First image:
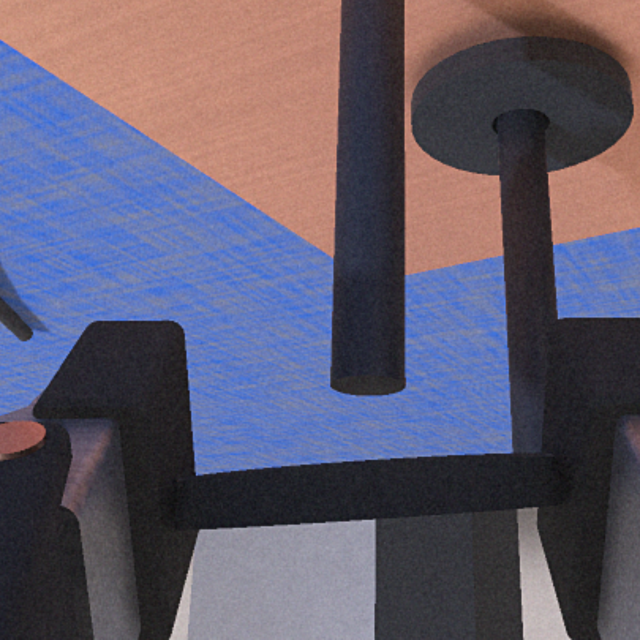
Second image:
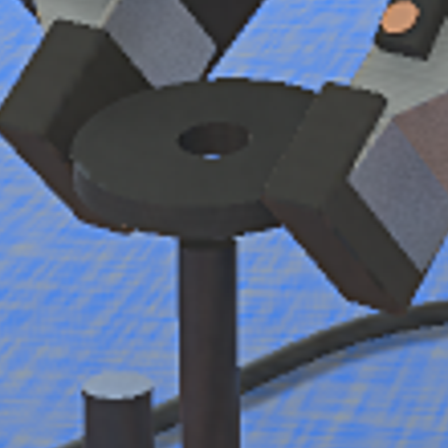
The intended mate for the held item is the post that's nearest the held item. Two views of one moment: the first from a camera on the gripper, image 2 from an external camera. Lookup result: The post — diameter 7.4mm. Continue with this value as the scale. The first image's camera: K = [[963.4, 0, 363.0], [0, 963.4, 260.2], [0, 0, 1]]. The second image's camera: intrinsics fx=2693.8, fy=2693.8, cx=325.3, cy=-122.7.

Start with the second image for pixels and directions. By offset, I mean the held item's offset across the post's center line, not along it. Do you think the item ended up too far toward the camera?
No
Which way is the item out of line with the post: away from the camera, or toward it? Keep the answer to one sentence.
It is out of line away from the camera.
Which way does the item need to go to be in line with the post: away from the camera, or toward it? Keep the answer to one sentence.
It needs to go toward the camera.
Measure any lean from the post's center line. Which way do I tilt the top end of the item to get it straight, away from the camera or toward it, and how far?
Away from the camera, 10 degrees
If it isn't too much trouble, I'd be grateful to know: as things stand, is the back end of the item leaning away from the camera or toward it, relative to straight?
Toward
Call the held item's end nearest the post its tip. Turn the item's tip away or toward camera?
toward
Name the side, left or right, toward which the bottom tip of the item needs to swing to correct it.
left
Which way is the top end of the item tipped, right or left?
It's tipped left.
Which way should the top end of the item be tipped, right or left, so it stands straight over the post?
It should be tipped right.
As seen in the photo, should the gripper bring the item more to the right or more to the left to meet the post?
It should bring it more to the left.
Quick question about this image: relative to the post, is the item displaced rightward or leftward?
It's displaced rightward.
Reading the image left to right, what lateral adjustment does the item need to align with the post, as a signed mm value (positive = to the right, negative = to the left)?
-1 mm
